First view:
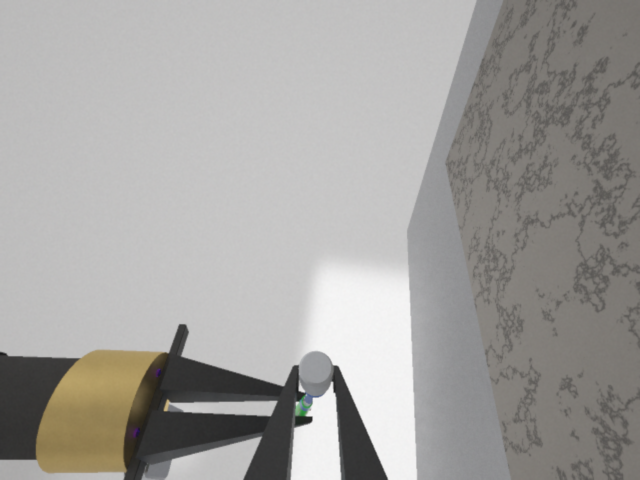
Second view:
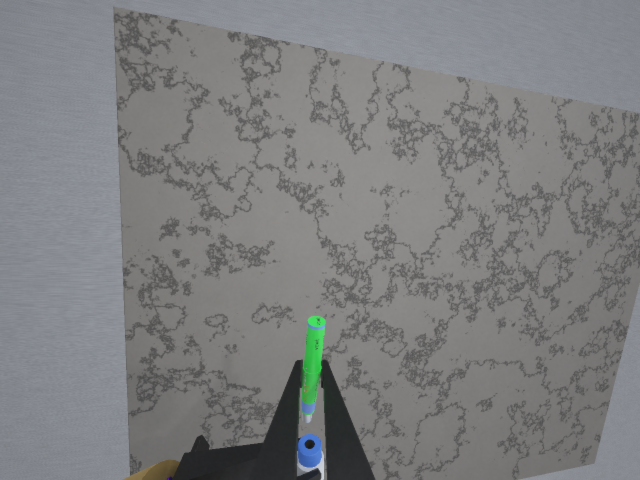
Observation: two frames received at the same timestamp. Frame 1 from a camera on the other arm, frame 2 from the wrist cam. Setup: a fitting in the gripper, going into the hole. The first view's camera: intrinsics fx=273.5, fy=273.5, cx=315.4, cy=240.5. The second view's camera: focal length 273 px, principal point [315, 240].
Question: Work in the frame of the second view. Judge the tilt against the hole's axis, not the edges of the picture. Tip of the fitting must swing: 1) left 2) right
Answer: 2
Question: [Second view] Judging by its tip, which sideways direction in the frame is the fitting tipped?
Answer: Left
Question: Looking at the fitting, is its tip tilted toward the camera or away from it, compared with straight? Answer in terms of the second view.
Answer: away
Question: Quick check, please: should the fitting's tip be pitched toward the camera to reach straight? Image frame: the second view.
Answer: Yes
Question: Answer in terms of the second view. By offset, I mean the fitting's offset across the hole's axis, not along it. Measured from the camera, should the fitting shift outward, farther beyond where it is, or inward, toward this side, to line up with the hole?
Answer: Outward
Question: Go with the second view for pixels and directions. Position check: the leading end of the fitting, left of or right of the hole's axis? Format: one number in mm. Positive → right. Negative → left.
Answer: -2
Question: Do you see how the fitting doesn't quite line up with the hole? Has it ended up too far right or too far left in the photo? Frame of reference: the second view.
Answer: It's ended up too far left.
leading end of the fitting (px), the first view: [308, 399]
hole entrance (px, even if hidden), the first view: [315, 384]
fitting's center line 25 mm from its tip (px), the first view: [304, 406]
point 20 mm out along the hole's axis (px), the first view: [315, 394]
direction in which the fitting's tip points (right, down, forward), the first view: [0.15, -0.64, -0.75]
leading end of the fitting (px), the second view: [306, 418]
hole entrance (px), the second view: [309, 444]
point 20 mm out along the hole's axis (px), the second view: [309, 416]
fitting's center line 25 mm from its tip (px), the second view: [310, 385]
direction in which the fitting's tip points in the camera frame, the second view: [-0.08, 0.94, 0.33]
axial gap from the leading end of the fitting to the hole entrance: 23 mm
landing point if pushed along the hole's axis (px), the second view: [307, 450]
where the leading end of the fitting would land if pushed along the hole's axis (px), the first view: [308, 387]
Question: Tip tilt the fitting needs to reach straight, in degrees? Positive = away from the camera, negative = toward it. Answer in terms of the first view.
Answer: +5°
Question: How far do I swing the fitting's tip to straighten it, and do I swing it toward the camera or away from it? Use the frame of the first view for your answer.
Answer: 5°, away from the camera
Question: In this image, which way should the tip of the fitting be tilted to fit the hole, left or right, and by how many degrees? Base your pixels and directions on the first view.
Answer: Left, 8 degrees
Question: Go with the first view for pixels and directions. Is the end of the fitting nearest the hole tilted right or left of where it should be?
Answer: right
